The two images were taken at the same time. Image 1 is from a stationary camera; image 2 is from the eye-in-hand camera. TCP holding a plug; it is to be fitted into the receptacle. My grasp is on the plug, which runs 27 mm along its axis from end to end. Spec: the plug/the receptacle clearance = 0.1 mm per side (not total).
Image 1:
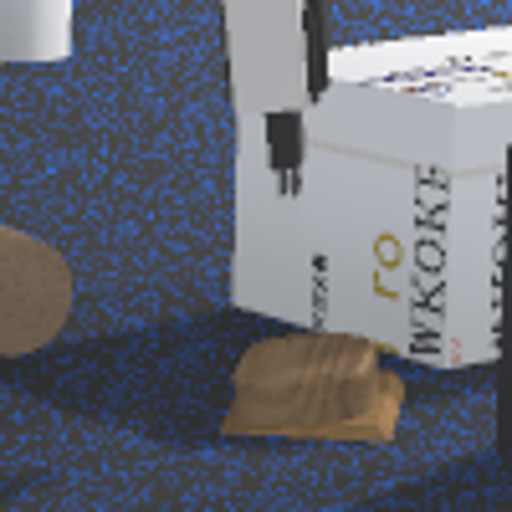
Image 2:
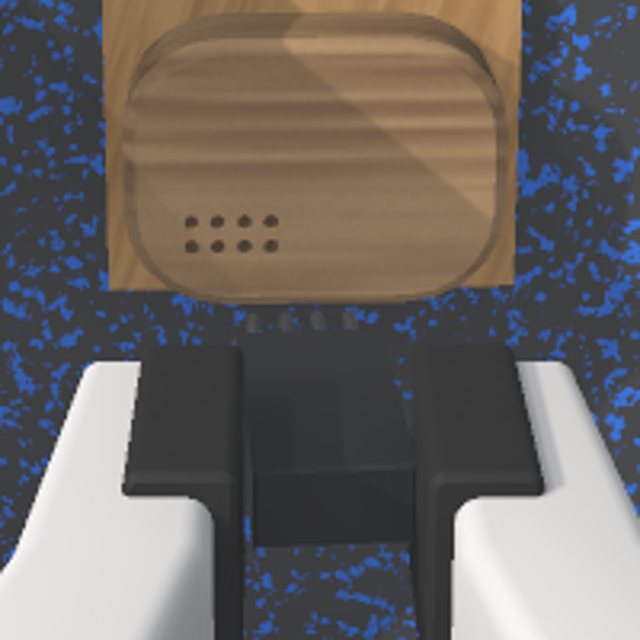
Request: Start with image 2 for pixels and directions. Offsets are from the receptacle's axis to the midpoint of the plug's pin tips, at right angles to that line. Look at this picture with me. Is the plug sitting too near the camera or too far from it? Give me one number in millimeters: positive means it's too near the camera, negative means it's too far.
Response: +5.5 mm

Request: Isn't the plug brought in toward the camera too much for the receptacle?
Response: Yes

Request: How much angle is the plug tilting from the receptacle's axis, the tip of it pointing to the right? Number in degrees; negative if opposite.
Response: -3

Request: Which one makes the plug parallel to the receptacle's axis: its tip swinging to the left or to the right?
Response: right

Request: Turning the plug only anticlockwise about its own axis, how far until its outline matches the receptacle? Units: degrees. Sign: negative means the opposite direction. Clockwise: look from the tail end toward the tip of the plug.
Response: 0
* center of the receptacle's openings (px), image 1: (280, 346)
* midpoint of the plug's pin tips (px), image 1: (291, 192)
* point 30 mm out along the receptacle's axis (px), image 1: (267, 203)
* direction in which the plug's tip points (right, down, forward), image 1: [0.12, 0.97, 0.23]
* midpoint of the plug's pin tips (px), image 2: (301, 331)
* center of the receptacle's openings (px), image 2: (231, 235)
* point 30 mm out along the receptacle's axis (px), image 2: (232, 378)
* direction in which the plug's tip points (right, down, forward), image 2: [-0.08, -0.27, 0.96]
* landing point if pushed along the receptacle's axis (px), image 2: (289, 179)
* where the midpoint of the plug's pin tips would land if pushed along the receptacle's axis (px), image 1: (305, 352)

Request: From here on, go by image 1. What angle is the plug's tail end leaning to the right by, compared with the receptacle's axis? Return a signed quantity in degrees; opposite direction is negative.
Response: -1
